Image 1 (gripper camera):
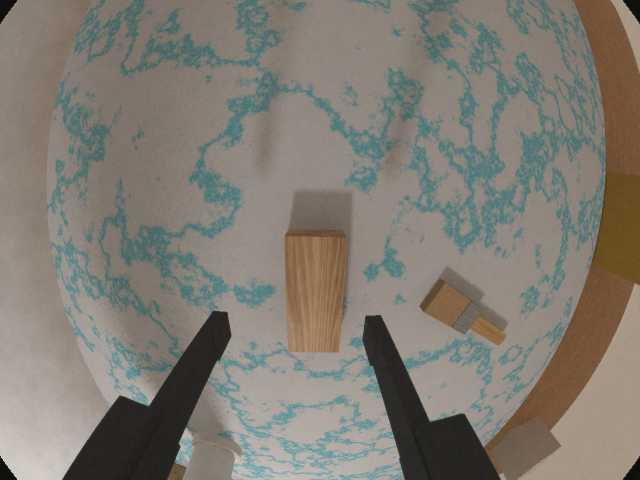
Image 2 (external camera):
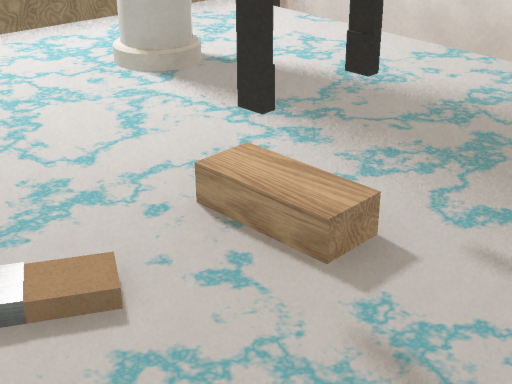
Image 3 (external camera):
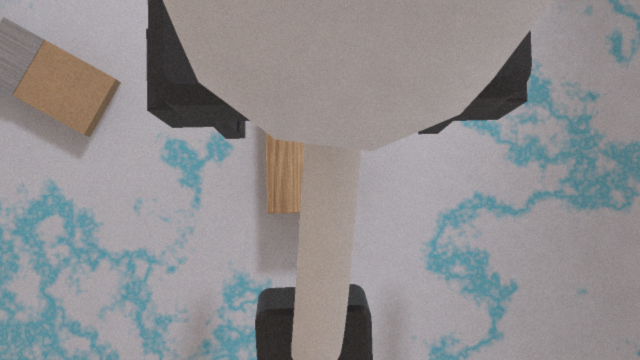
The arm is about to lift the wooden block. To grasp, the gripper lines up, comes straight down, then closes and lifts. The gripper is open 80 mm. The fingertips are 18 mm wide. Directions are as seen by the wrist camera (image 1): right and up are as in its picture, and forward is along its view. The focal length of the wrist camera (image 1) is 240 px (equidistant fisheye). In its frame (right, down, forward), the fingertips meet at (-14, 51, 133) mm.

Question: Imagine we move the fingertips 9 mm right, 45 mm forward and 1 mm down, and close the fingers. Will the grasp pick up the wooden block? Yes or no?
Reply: No

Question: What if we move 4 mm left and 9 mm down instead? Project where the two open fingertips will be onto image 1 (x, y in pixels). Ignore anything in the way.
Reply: (224, 336) and (355, 341)

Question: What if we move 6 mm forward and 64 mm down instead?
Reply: (243, 401) and (356, 404)
